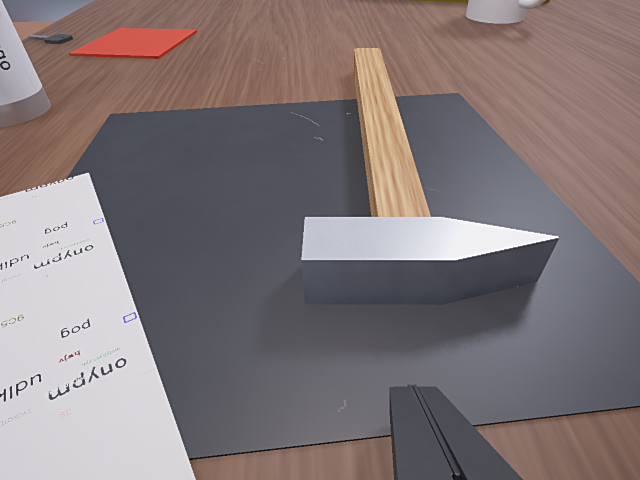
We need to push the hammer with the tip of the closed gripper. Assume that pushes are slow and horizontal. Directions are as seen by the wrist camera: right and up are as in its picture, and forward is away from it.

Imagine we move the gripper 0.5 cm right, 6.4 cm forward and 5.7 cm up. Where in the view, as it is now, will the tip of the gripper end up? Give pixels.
[390, 221]

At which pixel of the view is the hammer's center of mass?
[396, 229]

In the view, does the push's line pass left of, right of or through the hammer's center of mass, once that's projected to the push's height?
Through it

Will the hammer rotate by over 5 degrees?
No.

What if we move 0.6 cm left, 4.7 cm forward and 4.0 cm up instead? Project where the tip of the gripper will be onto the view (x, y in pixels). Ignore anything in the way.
[371, 258]
